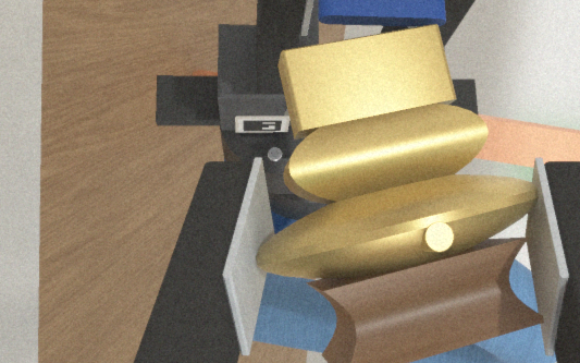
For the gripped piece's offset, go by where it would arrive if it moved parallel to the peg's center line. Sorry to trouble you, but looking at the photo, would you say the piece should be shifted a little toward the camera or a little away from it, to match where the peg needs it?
toward
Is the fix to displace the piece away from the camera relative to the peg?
No
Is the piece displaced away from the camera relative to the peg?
Yes
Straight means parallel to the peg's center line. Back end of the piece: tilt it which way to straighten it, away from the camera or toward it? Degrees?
Toward the camera, 5°
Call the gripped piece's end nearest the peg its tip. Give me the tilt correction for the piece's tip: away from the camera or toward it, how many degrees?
Away from the camera, 5°
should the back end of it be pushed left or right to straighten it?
left
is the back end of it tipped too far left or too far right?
right
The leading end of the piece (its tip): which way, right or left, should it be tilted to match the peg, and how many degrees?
Right, 11°
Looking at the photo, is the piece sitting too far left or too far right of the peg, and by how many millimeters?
Too far left, 5.4 mm
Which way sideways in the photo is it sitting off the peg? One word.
left
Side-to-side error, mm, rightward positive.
-5.4 mm
